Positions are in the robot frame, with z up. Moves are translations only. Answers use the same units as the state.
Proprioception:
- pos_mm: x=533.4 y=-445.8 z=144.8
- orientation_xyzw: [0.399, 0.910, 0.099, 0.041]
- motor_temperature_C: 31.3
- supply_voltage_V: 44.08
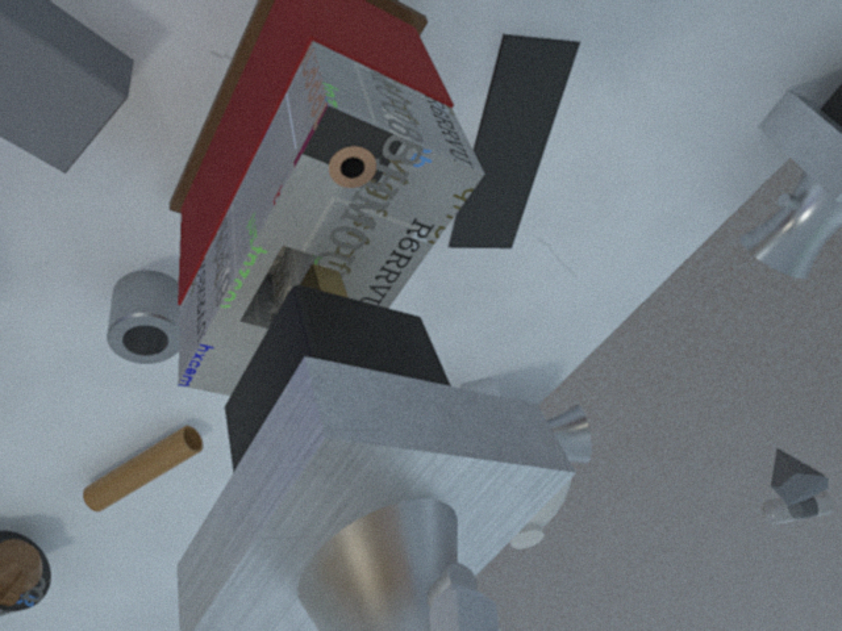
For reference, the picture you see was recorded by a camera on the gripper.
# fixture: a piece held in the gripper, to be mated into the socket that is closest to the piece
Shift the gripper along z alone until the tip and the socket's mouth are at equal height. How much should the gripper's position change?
x=0.0 y=0.0 z=-0.9
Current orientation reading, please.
[0.399, 0.910, 0.099, 0.041]
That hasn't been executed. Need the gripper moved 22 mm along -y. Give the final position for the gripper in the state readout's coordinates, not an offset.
x=533.4 y=-467.8 z=144.8
